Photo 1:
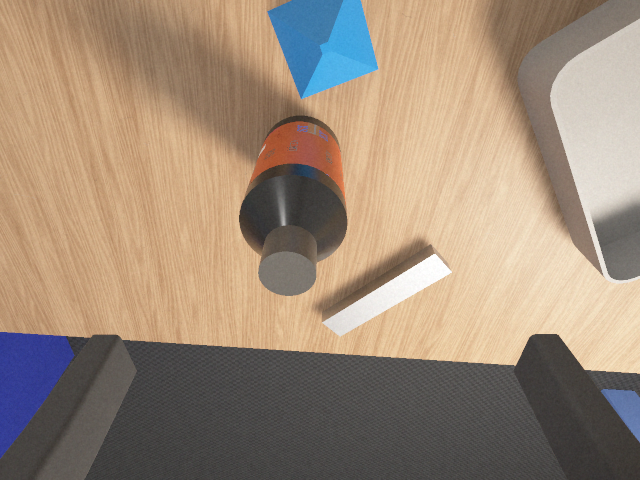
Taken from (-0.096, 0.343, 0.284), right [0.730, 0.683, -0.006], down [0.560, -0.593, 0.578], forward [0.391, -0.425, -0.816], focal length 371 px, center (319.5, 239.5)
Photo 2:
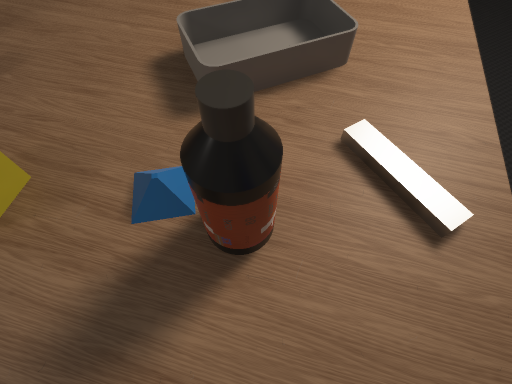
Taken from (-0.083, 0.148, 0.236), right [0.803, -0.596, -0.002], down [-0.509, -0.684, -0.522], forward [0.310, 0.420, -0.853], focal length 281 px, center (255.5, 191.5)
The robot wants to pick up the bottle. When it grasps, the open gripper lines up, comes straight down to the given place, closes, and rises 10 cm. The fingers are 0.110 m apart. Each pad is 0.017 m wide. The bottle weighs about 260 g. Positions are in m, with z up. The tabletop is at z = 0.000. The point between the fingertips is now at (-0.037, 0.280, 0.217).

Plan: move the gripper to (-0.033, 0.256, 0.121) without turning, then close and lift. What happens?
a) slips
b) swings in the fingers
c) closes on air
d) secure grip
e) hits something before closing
d
